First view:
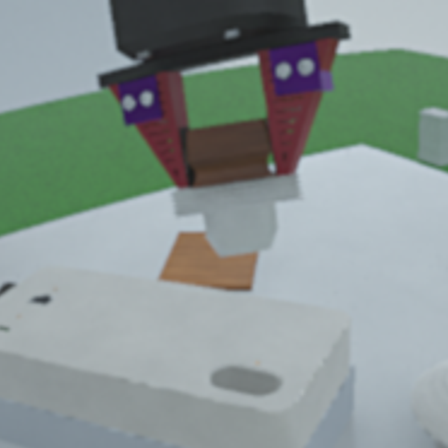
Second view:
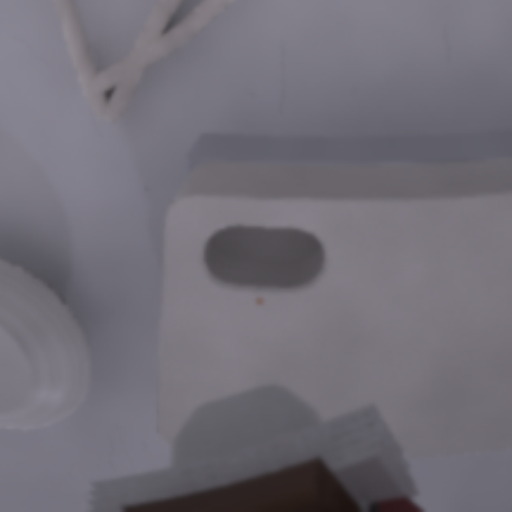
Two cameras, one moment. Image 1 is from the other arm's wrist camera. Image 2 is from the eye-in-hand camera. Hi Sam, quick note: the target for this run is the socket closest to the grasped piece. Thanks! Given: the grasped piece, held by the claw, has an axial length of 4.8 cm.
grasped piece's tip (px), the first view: (245, 251)
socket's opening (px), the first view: (245, 378)
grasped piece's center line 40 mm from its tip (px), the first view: (229, 145)
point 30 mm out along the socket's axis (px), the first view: (241, 311)
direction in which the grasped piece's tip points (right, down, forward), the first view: [0.15, 0.93, 0.33]
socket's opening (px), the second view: (263, 259)
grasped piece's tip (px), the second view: (243, 410)
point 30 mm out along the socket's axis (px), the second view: (250, 317)
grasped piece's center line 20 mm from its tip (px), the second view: (252, 494)
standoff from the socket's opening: 50.4 mm
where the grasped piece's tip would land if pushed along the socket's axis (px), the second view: (266, 292)
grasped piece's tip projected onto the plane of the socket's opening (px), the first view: (251, 365)
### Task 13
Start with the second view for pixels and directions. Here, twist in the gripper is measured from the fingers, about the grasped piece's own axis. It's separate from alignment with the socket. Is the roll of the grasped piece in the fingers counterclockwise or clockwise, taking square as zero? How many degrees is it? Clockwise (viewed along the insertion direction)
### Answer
counterclockwise, 25.0°
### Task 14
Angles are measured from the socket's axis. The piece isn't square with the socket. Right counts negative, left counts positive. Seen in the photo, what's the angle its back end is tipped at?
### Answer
-12.9°
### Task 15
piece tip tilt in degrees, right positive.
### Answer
-12.9
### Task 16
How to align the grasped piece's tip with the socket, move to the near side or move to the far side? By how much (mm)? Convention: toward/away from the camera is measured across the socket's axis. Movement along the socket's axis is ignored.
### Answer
near side, 9.5 mm
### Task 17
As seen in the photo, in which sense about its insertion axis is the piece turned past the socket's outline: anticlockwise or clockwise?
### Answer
anticlockwise
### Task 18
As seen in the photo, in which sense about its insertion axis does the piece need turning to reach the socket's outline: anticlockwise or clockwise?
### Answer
clockwise
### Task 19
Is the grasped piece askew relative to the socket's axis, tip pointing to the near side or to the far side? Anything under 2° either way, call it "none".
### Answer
near side
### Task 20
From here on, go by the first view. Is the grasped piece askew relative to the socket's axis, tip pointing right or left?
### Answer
right
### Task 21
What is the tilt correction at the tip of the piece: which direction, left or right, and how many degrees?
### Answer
Left, 5.3°
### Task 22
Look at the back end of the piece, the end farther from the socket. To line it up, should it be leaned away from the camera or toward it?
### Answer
Toward it
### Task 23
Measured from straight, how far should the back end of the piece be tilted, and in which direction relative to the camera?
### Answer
16.1°, toward the camera
